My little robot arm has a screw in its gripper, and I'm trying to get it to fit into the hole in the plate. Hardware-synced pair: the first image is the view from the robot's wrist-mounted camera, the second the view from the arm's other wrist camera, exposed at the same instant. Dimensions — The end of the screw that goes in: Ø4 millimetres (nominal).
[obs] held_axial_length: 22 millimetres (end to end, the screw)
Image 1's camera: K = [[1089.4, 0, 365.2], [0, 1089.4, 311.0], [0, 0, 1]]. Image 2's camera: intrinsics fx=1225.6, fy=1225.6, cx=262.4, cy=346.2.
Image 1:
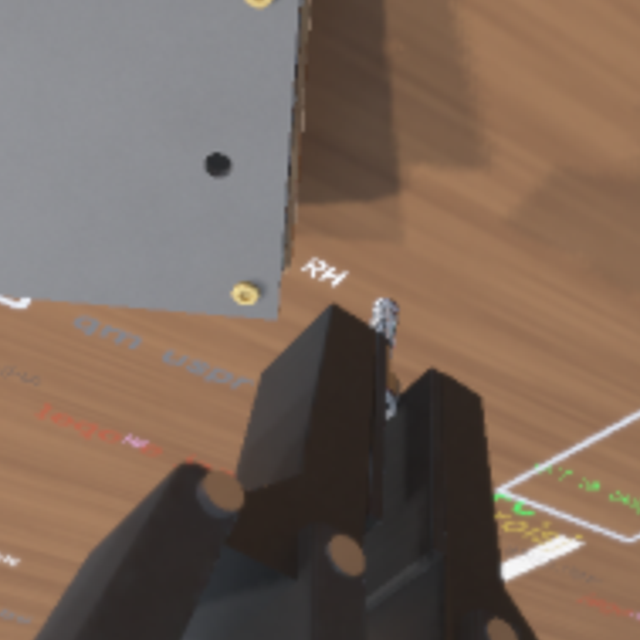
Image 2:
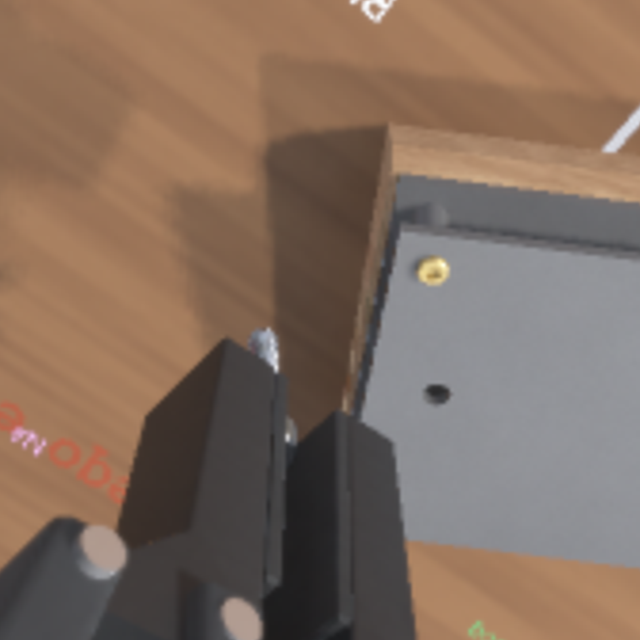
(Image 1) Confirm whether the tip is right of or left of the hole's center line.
Right
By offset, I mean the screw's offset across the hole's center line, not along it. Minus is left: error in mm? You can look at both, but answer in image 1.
28 mm
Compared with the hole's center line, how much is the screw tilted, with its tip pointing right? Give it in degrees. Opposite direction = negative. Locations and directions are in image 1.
5.6
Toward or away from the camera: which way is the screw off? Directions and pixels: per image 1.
Away from the camera
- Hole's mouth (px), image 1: (218, 165)
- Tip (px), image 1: (386, 307)
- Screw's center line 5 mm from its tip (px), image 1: (383, 327)
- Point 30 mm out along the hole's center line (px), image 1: (191, 281)
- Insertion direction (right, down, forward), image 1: [0.01, -0.61, 0.79]
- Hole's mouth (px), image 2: (436, 394)
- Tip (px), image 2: (262, 339)
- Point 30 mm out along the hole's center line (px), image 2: (444, 545)
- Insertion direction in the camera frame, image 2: [0.07, -0.64, 0.76]
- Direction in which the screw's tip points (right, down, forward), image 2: [-0.03, -0.65, 0.76]
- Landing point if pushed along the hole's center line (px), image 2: (268, 290)
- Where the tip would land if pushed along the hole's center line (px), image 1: (386, 266)
